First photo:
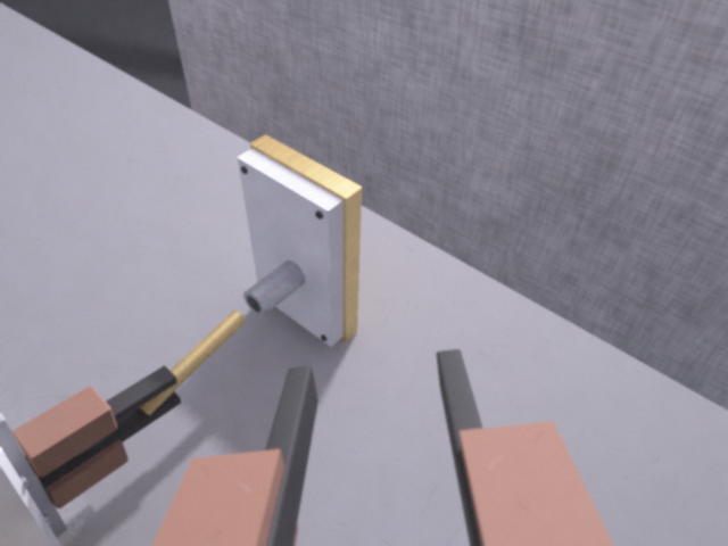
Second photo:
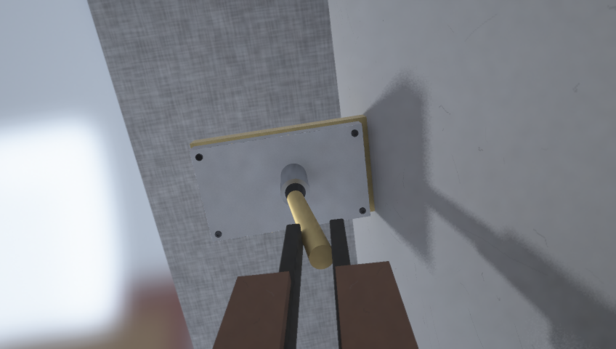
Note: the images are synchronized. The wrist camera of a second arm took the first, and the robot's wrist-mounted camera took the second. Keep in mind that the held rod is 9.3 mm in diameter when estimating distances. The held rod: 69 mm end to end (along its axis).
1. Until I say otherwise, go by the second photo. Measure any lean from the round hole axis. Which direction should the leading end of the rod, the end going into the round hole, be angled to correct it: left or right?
right

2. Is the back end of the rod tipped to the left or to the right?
right

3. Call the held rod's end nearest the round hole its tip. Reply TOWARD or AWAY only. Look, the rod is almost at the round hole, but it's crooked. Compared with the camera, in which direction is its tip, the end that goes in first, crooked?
AWAY
